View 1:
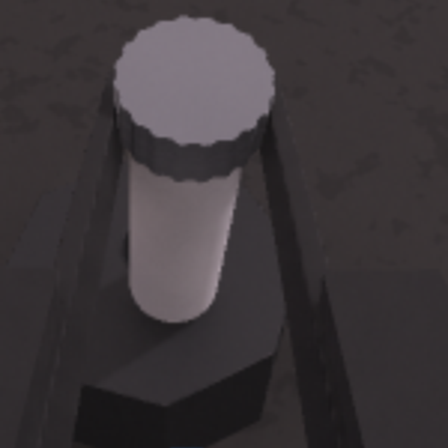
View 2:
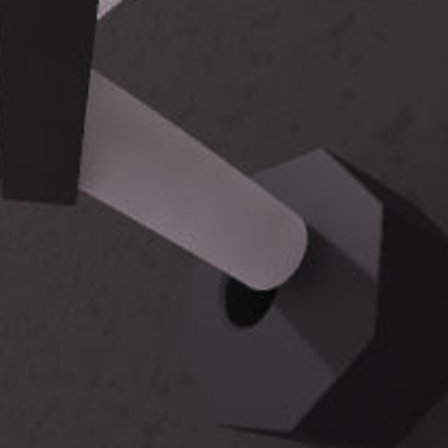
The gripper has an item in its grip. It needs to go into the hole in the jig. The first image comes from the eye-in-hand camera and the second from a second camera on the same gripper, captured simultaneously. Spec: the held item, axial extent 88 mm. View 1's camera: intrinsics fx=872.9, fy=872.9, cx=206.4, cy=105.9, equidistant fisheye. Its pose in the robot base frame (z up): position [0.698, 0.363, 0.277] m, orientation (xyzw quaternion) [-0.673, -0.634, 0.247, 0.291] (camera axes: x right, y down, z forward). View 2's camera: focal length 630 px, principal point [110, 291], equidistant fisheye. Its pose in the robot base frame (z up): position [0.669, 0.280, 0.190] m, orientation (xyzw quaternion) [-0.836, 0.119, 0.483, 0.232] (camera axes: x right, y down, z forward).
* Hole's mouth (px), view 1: [166, 243]
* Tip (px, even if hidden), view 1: [173, 283]
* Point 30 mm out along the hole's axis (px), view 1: [166, 172]
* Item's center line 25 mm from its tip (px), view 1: [177, 240]
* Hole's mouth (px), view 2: [247, 285]
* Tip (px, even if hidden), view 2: [274, 251]
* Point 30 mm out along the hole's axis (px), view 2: [159, 252]
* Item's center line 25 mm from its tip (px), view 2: [210, 208]
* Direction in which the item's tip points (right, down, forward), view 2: [0.76, 0.36, 0.53]
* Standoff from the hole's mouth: 4.2 mm
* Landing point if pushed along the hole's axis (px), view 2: [285, 256]
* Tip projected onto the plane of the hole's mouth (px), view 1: [173, 292]

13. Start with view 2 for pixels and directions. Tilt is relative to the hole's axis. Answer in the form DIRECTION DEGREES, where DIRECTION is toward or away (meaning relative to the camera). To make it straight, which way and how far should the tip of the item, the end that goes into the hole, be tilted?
toward 6

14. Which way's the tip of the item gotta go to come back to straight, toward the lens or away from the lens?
Toward

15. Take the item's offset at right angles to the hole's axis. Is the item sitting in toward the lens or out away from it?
in

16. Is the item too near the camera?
Yes

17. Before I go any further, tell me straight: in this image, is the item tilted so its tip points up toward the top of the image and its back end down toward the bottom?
No

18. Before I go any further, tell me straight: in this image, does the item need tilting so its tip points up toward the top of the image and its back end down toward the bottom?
Yes

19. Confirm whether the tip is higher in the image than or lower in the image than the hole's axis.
Higher

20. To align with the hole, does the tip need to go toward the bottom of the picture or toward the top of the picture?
Down

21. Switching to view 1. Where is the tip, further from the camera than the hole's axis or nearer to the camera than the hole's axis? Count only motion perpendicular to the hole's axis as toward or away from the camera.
Nearer
